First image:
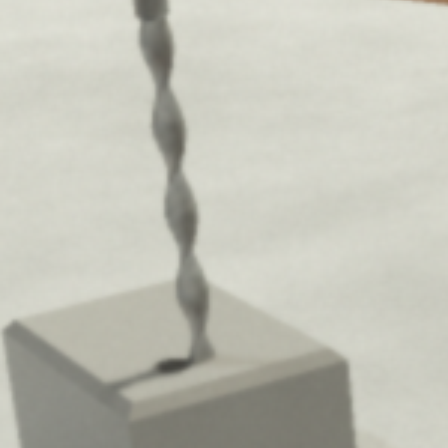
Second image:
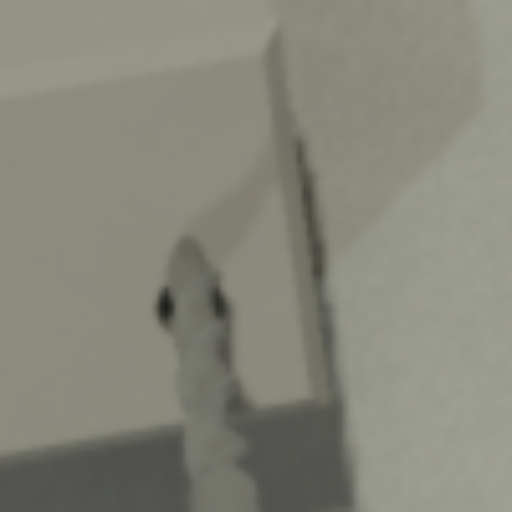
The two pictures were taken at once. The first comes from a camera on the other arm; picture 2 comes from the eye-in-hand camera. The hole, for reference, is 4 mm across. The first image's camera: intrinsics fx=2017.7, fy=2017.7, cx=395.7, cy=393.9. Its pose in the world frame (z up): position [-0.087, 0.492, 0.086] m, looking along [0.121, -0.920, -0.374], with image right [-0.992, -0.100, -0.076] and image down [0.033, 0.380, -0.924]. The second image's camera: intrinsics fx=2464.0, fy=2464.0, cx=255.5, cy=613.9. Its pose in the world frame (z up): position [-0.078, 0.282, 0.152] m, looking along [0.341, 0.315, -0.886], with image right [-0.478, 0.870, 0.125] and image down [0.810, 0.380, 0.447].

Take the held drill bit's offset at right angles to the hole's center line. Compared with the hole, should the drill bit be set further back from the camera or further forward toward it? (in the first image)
Further forward
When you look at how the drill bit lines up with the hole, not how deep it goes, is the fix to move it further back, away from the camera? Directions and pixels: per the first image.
No
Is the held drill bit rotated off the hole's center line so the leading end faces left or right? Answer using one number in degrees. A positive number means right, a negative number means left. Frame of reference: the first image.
+1
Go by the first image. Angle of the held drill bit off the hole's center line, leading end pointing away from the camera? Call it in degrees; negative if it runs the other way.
-3
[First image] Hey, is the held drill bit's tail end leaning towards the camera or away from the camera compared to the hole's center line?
away
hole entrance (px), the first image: [172, 365]
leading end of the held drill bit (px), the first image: [201, 357]
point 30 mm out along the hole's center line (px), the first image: [133, 54]
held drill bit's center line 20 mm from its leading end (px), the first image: [172, 152]
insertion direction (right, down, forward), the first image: [0.08, 0.92, 0.37]
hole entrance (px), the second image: [191, 307]
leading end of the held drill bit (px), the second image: [193, 260]
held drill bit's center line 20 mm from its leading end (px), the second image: [209, 392]
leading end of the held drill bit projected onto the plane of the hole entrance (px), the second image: [192, 258]
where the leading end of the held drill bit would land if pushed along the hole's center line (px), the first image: [202, 359]
